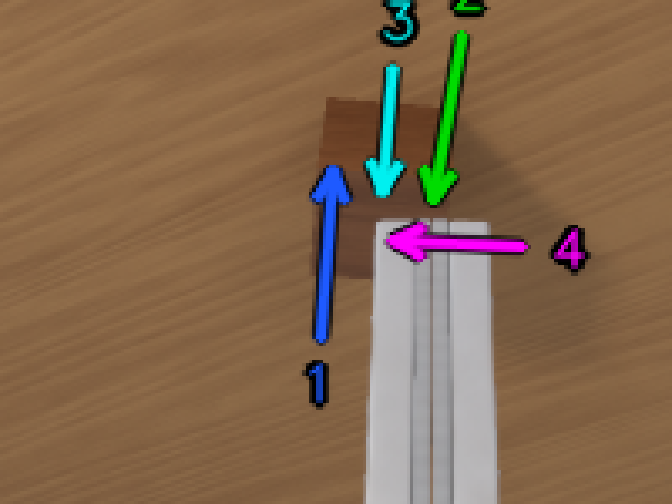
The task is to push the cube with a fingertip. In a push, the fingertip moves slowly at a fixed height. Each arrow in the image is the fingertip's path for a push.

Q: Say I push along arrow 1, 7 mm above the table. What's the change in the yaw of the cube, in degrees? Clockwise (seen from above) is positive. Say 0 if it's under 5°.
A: 33
